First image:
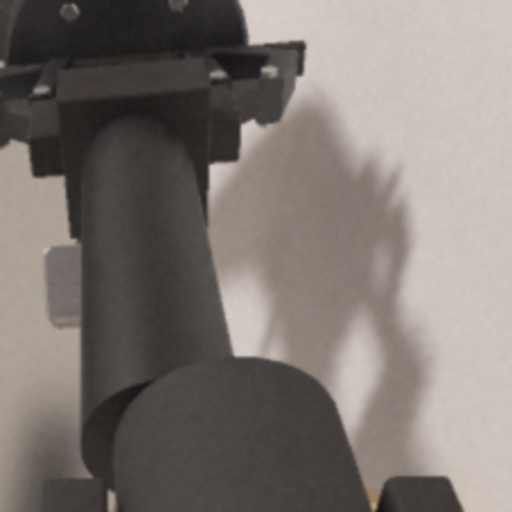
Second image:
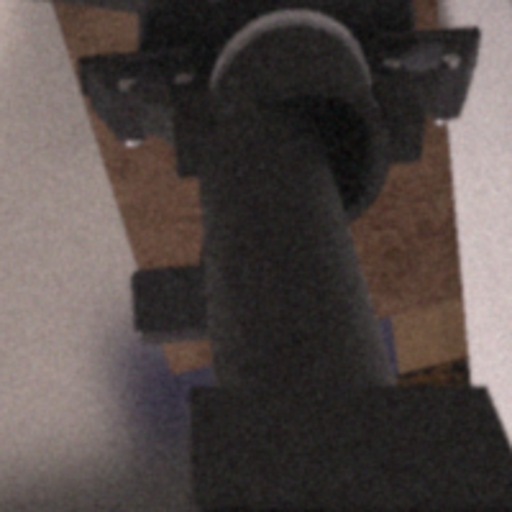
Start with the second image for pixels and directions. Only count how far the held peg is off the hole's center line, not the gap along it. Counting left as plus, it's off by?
10 mm
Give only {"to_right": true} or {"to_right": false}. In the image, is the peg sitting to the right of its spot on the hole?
{"to_right": false}
